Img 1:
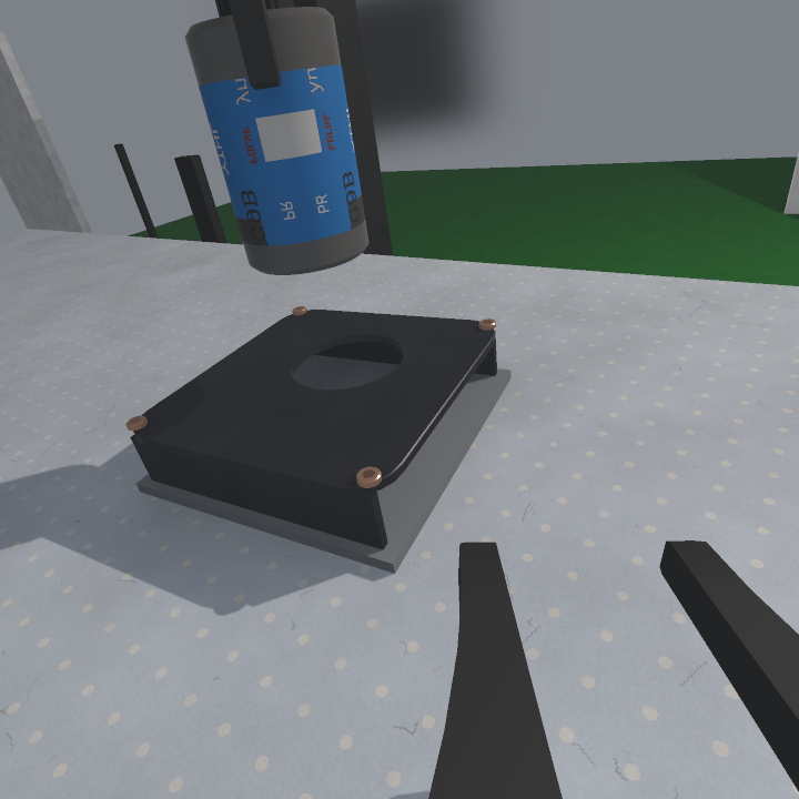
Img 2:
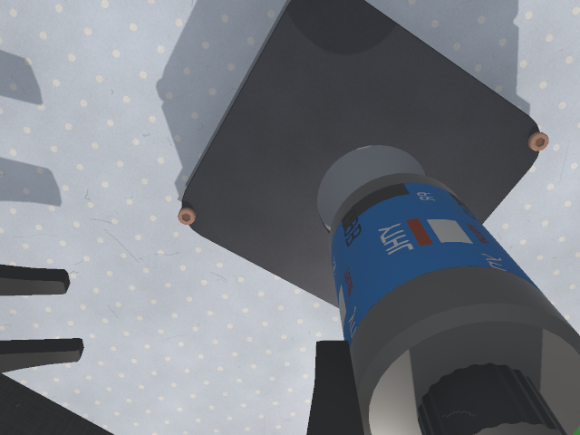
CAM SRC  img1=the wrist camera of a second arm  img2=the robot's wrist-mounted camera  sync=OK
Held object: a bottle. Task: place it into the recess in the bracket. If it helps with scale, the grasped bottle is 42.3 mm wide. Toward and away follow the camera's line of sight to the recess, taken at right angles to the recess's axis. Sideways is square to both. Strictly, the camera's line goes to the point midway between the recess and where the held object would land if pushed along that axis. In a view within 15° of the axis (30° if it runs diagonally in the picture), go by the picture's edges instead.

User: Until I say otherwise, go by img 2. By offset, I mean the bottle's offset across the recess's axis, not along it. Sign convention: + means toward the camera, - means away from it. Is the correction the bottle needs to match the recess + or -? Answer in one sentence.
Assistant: The correction is -.

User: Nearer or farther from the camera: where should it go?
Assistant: farther

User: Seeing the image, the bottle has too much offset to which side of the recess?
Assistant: The right
